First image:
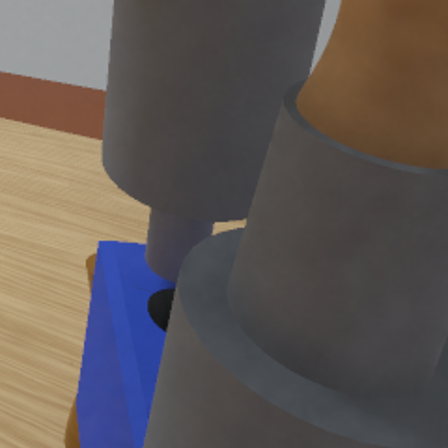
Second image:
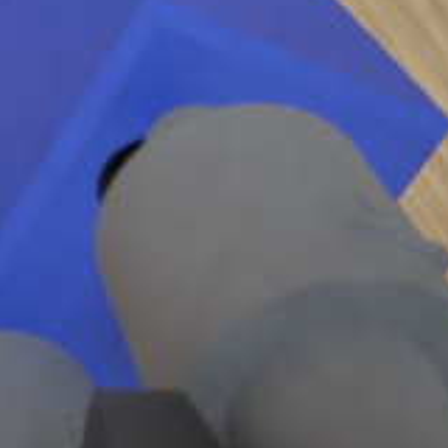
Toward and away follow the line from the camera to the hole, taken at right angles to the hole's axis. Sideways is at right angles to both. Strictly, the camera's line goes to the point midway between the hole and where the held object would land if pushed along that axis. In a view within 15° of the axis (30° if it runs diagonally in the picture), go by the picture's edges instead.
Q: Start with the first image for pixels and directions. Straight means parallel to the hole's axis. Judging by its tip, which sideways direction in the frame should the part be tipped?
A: Left

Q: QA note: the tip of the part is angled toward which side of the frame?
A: Right

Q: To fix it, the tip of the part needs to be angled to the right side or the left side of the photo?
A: It needs to be angled to the left side.

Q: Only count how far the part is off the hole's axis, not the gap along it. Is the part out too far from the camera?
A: Yes

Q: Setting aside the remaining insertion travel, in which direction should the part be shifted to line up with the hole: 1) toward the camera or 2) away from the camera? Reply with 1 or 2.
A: 1

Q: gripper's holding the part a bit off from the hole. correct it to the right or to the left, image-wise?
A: to the right

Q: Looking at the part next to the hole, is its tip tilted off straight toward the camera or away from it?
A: Its tip is tilted off away from the camera.

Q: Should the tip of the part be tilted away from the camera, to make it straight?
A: No
